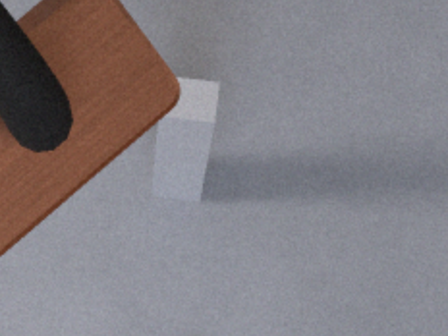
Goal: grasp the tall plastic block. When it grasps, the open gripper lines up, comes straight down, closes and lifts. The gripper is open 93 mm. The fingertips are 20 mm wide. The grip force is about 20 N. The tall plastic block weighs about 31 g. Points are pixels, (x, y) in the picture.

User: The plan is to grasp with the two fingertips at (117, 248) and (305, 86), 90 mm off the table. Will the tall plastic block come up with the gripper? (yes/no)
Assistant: no
